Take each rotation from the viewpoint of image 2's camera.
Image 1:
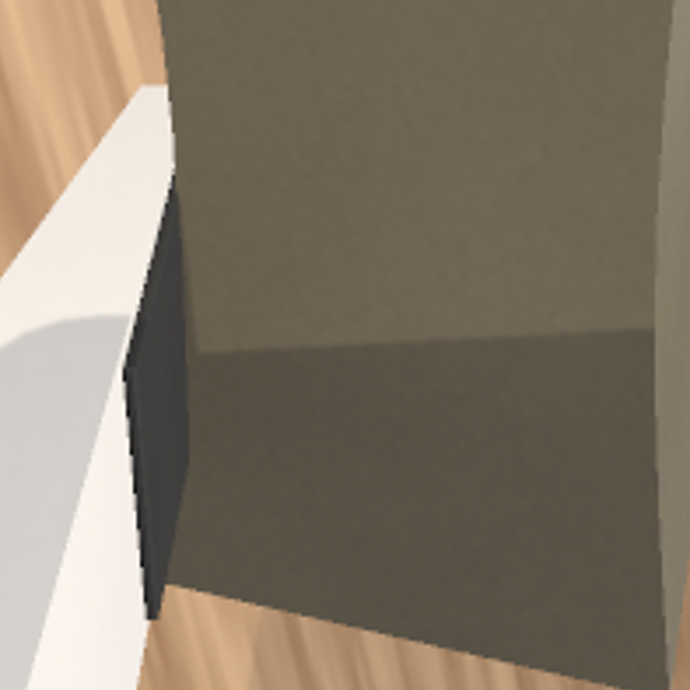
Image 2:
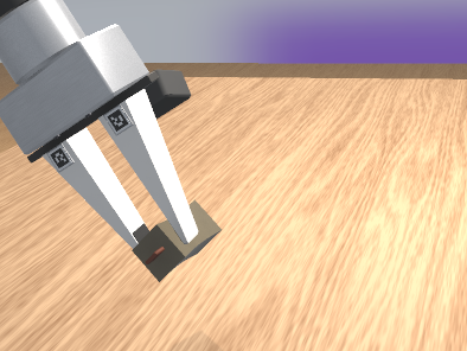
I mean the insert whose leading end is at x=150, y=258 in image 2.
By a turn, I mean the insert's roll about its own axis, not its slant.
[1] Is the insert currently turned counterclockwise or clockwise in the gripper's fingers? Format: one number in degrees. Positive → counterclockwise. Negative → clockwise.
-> 15
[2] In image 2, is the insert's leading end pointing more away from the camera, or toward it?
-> Toward
